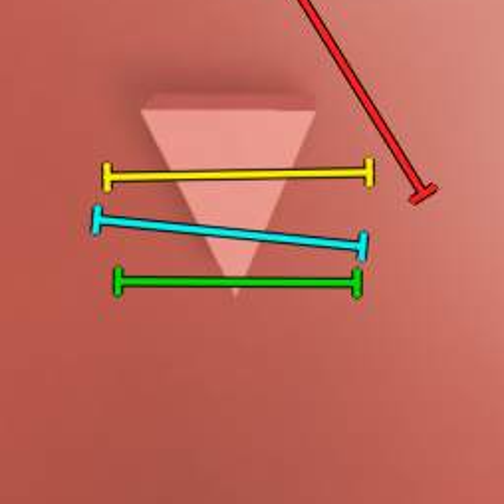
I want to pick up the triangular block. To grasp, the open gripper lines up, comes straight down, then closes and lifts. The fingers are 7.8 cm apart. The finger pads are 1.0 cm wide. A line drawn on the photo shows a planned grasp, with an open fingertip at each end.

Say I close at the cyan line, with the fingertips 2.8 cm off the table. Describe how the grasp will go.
A finger catches its edge, and pushes it aside.
